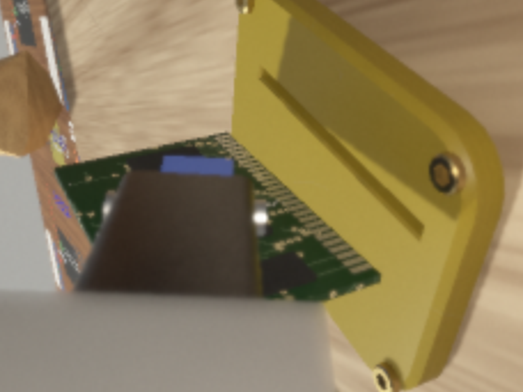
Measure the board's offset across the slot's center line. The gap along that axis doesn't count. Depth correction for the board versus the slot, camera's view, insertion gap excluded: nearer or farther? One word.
nearer
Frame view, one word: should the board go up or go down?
up
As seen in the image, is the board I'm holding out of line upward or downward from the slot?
downward
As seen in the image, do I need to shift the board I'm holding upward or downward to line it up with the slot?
upward
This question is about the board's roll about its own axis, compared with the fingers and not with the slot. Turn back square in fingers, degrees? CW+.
+8°
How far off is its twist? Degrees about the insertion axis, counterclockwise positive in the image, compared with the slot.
+8
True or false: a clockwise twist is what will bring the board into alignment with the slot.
True
